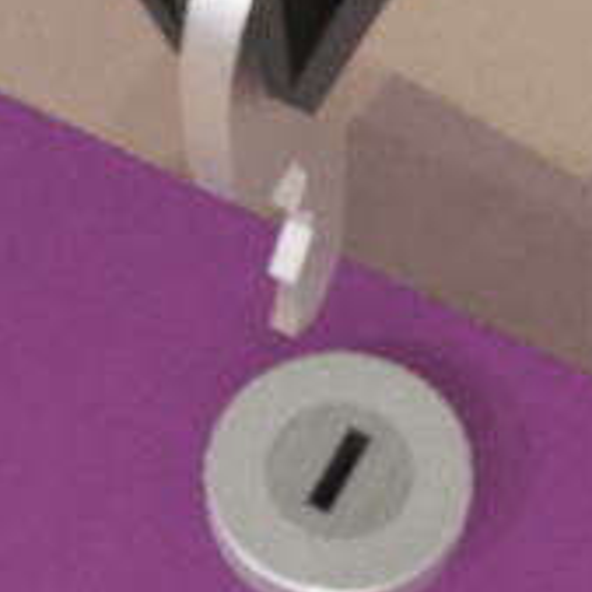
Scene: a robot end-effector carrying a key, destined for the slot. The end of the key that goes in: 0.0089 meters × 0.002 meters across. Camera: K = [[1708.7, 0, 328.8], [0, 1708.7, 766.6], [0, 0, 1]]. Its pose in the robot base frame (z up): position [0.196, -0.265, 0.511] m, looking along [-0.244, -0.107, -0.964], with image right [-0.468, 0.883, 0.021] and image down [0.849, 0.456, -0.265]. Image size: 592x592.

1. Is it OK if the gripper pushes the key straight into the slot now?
Not yet. Swing the key's tail end 4 degrees further from the camera, pivoting on its tip. Shift the key 3 mm to the right and 2 mm nearer to the camera. Then push it straight in.
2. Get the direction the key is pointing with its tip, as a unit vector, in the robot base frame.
[-0.06, -0.03, -1.00]
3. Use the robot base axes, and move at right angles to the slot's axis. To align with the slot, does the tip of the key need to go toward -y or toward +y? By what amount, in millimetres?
4 mm +y
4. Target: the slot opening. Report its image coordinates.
(339,470)
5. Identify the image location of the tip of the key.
(307,303)
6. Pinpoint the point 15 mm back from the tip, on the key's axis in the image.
(307,210)
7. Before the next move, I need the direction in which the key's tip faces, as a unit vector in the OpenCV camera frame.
[-0.01, 0.20, 0.98]
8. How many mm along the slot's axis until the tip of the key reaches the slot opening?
28 mm
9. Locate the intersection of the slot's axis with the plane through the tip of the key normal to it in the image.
(348,323)
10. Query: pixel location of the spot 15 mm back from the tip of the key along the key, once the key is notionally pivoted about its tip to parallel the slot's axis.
(308,198)
